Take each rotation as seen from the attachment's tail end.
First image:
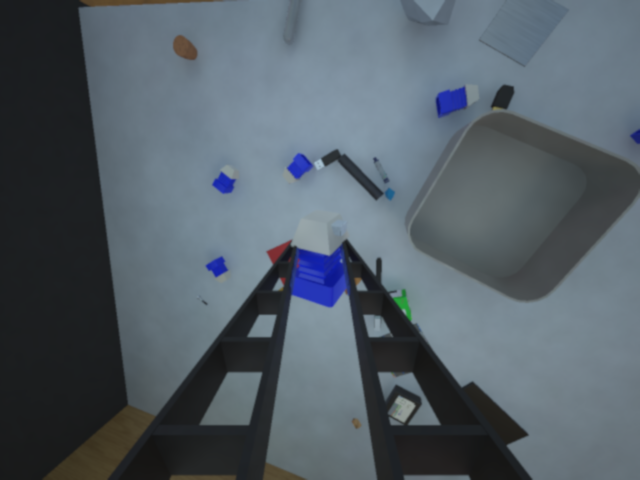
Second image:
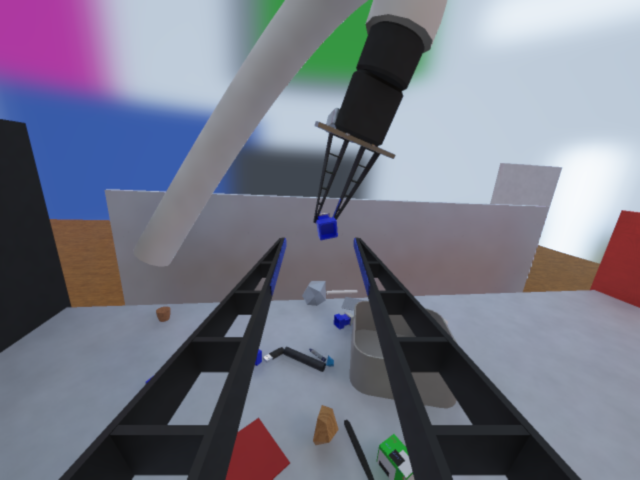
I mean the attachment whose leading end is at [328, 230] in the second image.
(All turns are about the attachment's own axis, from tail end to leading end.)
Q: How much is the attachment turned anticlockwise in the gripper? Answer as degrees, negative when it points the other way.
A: -27.5
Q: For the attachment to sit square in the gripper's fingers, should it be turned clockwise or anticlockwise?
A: Anticlockwise
